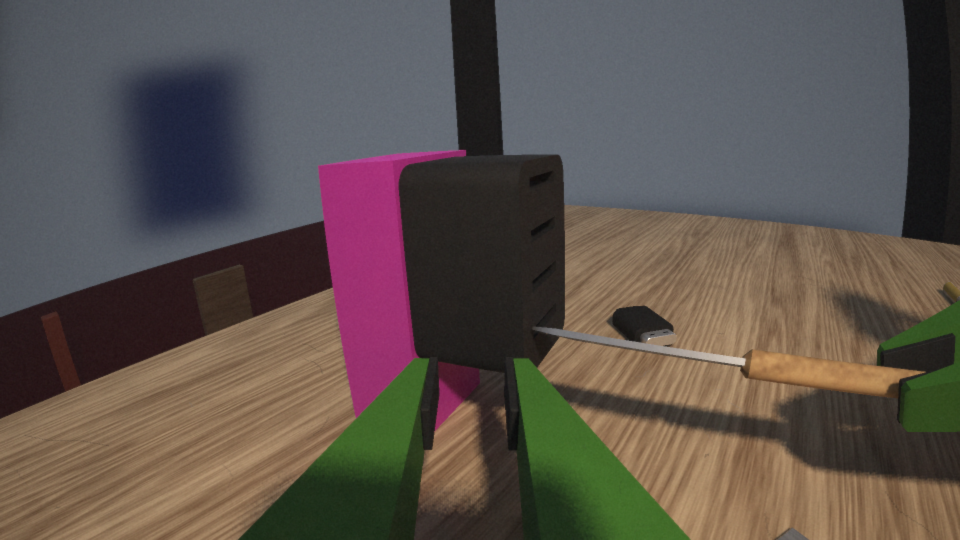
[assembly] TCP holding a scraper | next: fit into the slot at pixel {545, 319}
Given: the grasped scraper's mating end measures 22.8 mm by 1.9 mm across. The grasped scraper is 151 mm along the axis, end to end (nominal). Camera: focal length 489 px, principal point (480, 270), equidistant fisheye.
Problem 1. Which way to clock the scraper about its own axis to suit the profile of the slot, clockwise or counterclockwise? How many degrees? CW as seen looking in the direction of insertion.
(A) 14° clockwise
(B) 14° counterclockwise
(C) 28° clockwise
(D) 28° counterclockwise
D

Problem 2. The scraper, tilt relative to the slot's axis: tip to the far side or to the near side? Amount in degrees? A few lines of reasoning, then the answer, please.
If it were straight, the scraper would be seen about 73° from end-on
It's seen about 70° from end-on
Its tail end leans 73 - 70 = 3° to the near side, so its tip points to the far side
So: 3° to the far side

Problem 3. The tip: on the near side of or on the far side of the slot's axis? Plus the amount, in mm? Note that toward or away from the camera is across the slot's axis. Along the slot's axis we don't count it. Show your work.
Tip at (542, 330), slot at (545, 319)
Gap along the axis ≈ 1.4 mm
Pushed straight in, it lands at (538, 330)
Its miss has a component of 5.5 px to the near side
Scale that way ≈ 0.89 px/mm
Offset = 5.5 / 0.89 = 6.2 mm
So: 6.2 mm to the near side

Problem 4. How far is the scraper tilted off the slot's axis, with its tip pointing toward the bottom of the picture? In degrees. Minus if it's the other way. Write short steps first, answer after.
Tip at (542, 330)
50 mm back along its center line: (696, 356)
If it were straight, that would be at (697, 347)
The difference has a component of 8.3 px toward the bottom of the picture
At about 3.33 px/mm, that's 8.3 / 3.33 = 2.5 mm
Its tail end leans asin(2.5 / 50) = 3° that way, so its tip points toward the top of the picture
So: -3

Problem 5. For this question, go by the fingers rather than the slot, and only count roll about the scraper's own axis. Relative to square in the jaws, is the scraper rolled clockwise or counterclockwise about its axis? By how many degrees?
28° clockwise
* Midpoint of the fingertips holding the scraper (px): (889, 386)
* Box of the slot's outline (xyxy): [533, 302, 556, 339]
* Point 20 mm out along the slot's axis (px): (603, 326)
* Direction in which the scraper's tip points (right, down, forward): [-0.87, -0.11, 0.47]
